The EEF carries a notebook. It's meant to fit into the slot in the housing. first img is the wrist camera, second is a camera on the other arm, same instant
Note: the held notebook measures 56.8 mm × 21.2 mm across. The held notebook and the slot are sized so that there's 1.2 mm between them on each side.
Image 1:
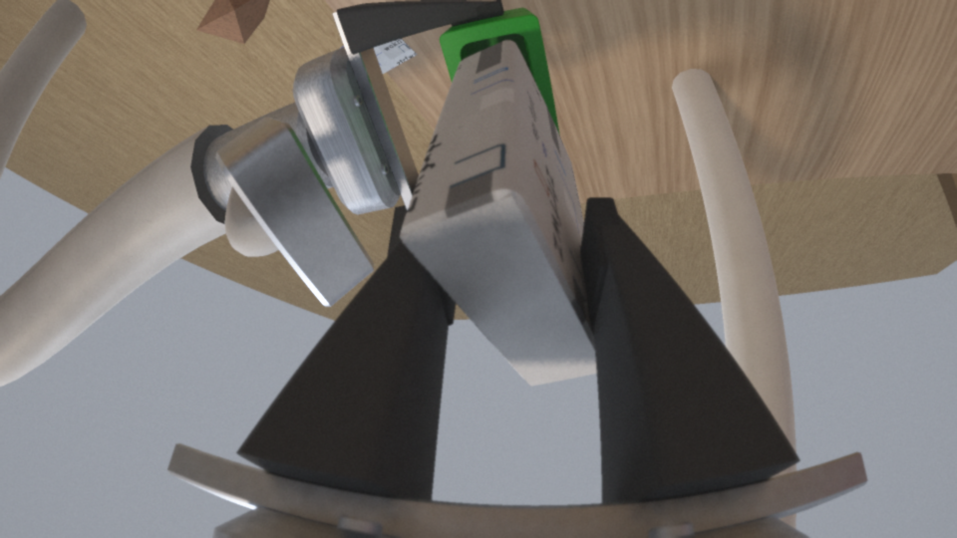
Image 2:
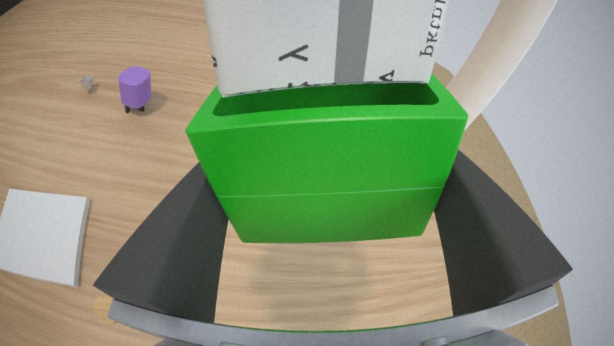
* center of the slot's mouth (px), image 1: (508, 114)
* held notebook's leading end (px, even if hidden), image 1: (519, 116)
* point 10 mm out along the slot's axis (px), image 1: (509, 123)
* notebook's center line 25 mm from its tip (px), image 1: (520, 151)
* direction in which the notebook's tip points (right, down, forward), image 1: [0.07, -0.74, 0.67]
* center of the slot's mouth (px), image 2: (324, 85)
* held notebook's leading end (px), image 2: (325, 69)
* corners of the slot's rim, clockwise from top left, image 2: (232, 80), (414, 69), (444, 105), (208, 118)
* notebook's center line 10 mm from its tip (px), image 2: (326, 35)
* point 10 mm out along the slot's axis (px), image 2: (322, 51)
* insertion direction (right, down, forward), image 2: [0.10, 0.71, 0.69]
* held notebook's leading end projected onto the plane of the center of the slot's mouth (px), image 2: (325, 80)
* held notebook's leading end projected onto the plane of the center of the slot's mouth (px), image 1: (519, 114)
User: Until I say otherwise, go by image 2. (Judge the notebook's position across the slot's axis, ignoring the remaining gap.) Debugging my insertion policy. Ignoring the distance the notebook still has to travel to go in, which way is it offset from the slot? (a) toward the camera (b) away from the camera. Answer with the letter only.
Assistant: b
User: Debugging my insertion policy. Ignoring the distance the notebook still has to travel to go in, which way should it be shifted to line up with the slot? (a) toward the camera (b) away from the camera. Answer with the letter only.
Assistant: a
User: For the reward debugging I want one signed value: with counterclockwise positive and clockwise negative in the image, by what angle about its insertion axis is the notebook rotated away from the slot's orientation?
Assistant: 13°
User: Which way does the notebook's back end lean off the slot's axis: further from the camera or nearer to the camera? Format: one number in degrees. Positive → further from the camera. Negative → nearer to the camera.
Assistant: -3
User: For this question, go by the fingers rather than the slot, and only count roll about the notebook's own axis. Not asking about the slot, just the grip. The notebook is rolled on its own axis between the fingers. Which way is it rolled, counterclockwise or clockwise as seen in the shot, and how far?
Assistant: Counterclockwise, 23°
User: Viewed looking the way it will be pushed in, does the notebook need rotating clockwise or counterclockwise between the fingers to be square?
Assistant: clockwise
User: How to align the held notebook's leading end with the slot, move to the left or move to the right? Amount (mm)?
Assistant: 0 mm
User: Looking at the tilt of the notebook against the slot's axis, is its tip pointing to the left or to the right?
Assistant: left
